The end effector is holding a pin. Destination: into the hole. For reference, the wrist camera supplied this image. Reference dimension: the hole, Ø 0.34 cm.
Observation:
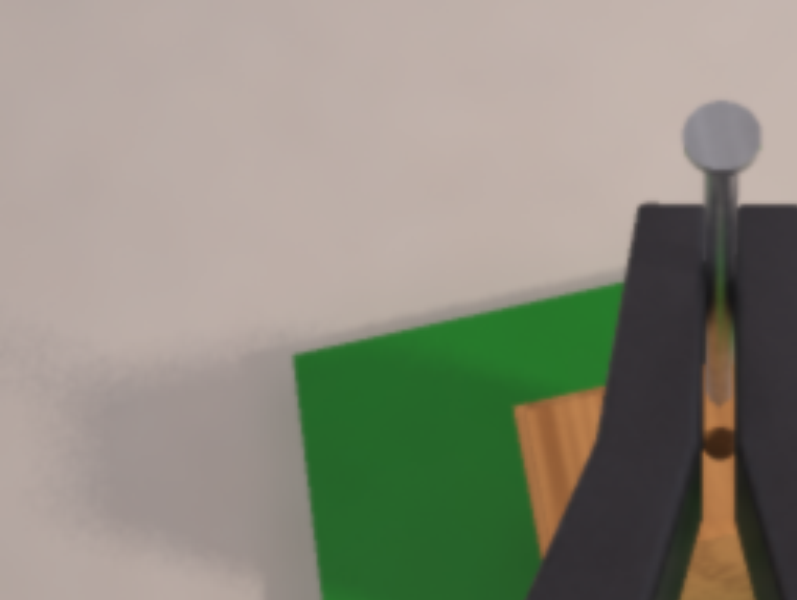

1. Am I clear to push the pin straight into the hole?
Yes. It's lined up and straight, so push it straight in.
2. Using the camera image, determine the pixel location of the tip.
(719, 405)
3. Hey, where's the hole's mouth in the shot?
(719, 442)
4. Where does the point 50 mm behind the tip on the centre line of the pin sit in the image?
(721, 154)
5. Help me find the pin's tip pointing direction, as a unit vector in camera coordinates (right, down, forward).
[-0.01, 0.52, 0.85]
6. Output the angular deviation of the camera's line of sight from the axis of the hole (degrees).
19°
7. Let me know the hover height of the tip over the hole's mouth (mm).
10.8 mm
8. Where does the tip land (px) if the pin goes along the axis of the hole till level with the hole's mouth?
(719, 442)
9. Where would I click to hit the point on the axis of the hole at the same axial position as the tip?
(719, 405)
